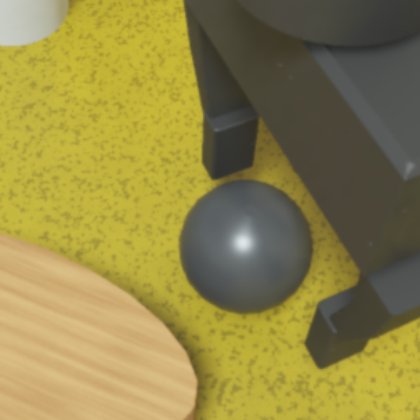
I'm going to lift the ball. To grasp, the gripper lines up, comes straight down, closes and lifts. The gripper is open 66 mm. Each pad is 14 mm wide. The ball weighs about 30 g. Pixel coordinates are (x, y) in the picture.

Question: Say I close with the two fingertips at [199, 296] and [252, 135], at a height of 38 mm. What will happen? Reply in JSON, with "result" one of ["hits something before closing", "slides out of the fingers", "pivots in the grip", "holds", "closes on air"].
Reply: {"result": "slides out of the fingers"}
